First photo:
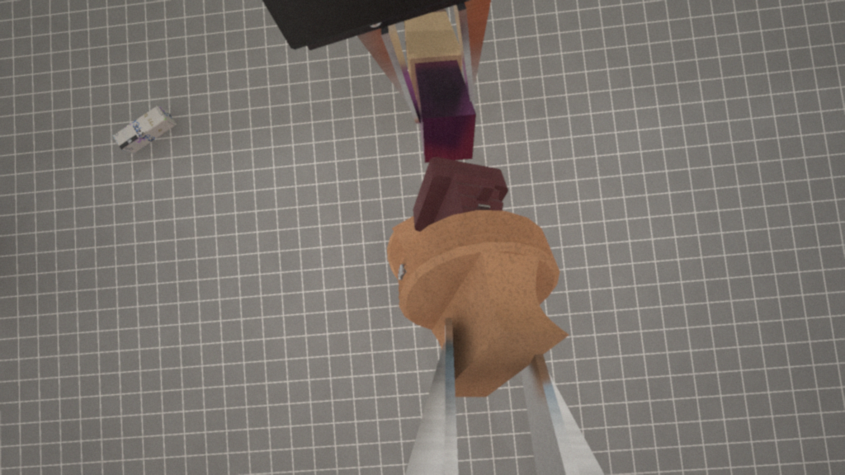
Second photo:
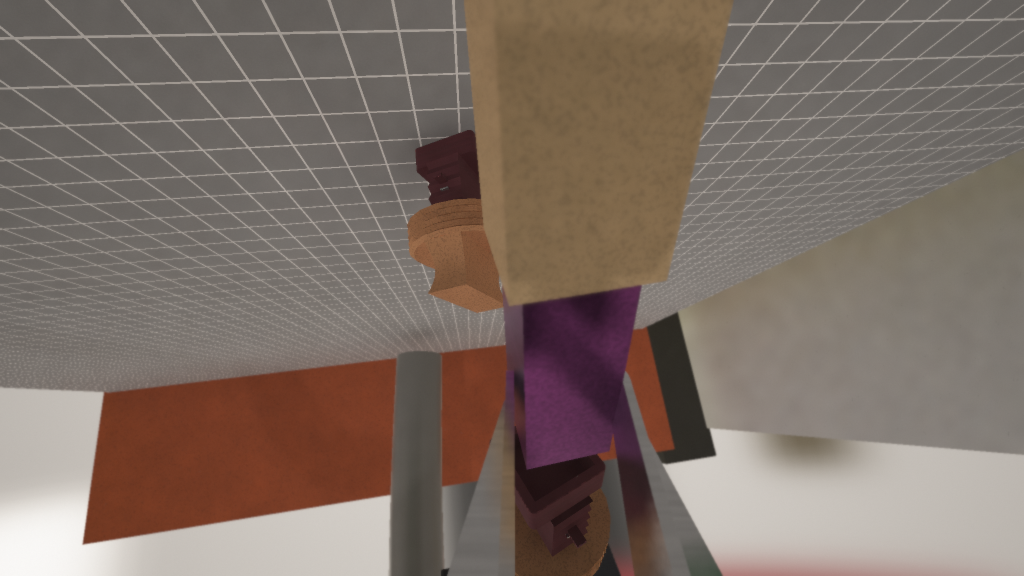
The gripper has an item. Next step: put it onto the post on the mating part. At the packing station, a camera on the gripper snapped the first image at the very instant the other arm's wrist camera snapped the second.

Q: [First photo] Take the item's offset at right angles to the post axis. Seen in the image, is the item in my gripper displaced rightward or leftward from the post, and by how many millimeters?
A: Leftward, 2.2 mm

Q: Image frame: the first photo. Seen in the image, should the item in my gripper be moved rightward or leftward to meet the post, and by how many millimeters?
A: Rightward, 2.2 mm

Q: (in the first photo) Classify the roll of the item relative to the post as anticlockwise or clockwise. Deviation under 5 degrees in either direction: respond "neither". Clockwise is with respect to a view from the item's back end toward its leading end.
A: clockwise

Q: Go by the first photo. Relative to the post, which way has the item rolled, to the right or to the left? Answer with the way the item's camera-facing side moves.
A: right

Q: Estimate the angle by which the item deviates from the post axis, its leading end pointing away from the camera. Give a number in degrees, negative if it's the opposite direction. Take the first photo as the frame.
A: 0.0

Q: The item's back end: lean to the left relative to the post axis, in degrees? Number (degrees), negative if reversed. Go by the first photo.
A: 0.0

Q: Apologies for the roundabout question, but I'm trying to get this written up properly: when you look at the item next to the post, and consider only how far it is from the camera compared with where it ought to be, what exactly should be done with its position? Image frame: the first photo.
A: Move it closer to the camera

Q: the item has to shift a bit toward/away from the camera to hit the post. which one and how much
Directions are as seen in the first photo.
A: toward, 7.6 mm

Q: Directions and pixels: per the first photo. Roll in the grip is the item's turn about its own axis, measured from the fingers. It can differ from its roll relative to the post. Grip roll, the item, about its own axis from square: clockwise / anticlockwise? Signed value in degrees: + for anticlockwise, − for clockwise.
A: -18.2
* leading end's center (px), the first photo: (455, 191)
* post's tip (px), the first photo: (448, 140)
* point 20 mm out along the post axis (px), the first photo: (454, 164)
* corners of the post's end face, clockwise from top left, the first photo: (422, 118), (476, 114), (472, 159), (424, 162)
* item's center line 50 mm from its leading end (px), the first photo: (474, 284)
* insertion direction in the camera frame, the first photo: [-0.07, -0.75, 0.65]
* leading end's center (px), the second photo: (545, 453)
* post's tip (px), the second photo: (556, 423)
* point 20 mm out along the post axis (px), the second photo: (554, 458)
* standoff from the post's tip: 29.4 mm
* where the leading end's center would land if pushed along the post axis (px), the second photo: (547, 404)
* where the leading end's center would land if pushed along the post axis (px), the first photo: (447, 153)

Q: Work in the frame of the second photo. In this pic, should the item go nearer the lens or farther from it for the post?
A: Nearer

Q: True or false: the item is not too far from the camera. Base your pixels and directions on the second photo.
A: False
